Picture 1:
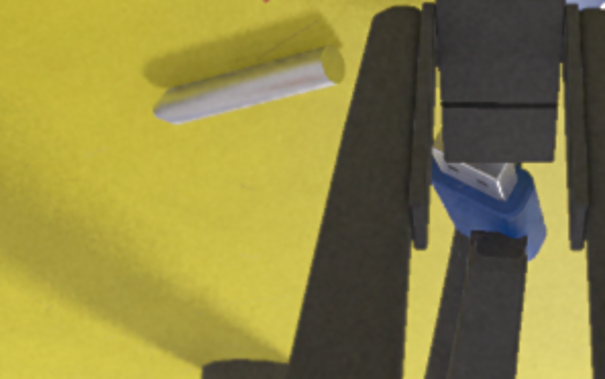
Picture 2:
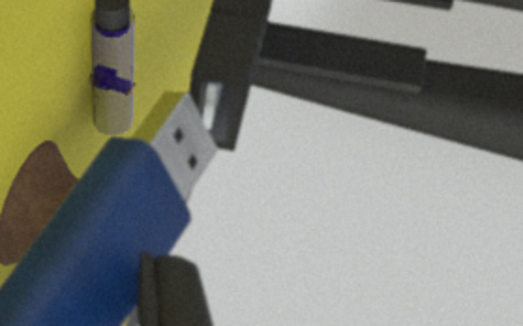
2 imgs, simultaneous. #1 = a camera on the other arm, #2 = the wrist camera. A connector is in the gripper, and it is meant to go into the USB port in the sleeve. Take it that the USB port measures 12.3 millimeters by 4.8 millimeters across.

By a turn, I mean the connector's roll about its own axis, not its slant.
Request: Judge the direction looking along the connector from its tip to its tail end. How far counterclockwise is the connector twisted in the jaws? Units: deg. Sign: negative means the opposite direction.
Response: -33
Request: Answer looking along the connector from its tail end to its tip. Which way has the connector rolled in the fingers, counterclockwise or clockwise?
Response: counterclockwise
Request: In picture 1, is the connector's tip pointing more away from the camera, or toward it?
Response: toward
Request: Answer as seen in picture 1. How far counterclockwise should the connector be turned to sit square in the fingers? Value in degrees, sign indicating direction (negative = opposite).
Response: 33
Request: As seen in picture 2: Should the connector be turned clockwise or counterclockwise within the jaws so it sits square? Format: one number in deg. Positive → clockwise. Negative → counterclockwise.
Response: 33
